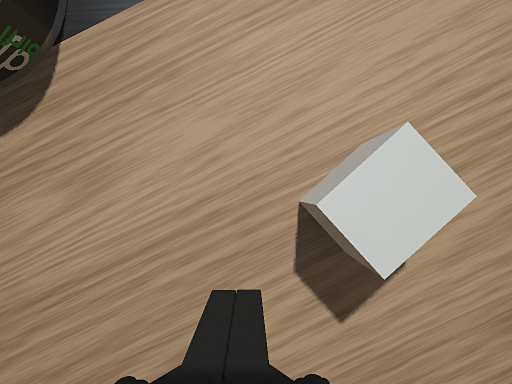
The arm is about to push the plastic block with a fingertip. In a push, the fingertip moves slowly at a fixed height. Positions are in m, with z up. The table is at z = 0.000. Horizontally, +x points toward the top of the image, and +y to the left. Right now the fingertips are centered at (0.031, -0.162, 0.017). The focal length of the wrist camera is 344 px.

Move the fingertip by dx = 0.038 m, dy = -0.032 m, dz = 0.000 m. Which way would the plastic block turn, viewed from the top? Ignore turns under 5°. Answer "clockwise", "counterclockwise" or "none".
clockwise

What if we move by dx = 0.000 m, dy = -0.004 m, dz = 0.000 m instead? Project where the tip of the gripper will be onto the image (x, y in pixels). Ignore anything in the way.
(248, 310)
